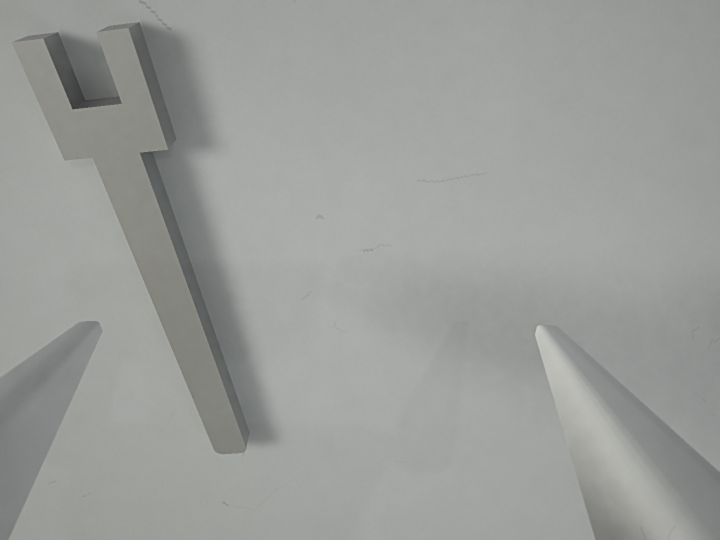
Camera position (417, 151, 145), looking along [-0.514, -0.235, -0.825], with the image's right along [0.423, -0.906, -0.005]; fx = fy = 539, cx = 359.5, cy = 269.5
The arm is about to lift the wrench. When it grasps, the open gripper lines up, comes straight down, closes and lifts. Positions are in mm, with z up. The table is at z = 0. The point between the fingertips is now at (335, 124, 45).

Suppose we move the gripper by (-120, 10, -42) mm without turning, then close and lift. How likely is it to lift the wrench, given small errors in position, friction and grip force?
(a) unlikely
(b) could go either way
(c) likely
a
